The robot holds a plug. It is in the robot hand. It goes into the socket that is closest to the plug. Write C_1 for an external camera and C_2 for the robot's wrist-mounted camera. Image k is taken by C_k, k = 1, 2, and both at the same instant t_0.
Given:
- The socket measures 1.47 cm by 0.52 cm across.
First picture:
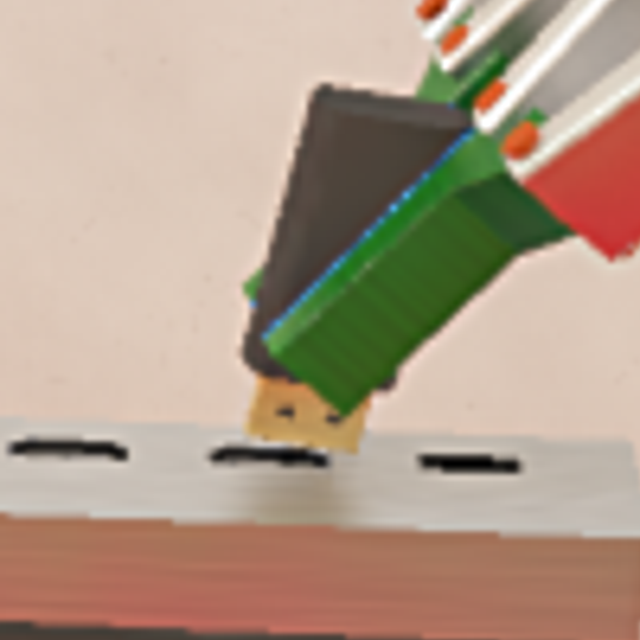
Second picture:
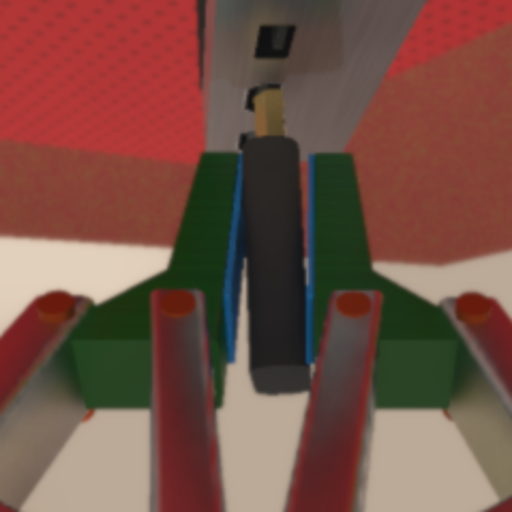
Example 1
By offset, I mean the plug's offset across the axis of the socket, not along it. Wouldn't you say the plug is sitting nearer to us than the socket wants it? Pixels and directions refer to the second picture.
Yes
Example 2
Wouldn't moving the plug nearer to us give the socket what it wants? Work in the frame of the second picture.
No
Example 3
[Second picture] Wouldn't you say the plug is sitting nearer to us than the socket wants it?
Yes
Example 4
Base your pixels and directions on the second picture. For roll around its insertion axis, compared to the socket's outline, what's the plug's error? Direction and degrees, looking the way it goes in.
Counterclockwise 7°
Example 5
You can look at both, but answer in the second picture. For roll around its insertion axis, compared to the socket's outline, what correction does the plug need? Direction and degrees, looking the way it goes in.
Clockwise 7°
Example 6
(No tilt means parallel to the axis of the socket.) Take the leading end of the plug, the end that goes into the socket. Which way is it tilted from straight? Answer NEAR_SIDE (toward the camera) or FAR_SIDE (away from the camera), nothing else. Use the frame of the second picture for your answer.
FAR_SIDE
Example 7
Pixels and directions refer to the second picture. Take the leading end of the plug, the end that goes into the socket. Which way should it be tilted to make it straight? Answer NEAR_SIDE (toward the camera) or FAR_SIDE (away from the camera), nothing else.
NEAR_SIDE
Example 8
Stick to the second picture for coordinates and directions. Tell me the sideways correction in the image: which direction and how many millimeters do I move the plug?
Left, 1.3 mm
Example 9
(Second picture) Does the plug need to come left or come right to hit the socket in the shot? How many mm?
Left, 1.3 mm
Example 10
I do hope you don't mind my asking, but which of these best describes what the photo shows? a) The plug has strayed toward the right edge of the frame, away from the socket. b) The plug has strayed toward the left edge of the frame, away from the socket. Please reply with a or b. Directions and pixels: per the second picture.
a
